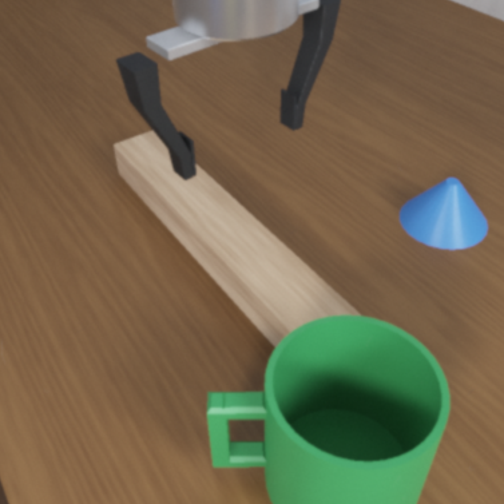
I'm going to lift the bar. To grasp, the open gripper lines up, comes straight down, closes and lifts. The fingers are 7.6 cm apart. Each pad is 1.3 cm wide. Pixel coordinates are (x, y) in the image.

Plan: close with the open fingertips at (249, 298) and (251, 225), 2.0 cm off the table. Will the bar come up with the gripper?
No
